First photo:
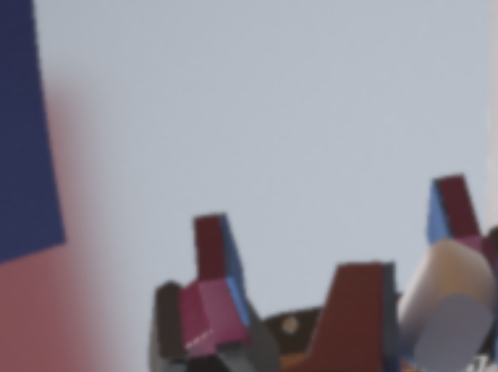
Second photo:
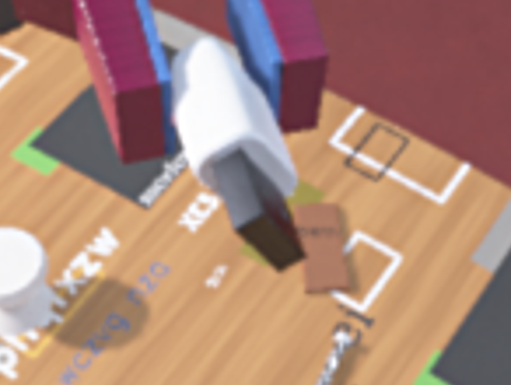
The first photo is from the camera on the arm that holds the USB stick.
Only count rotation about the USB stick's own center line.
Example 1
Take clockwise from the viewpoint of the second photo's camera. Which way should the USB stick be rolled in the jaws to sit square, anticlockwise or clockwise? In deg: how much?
Clockwise, 29.8 degrees

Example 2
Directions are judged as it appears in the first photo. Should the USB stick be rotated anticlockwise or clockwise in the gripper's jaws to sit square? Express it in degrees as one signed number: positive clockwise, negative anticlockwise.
-29.8

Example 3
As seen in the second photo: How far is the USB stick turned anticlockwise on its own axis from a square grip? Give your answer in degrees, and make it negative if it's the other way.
29.8
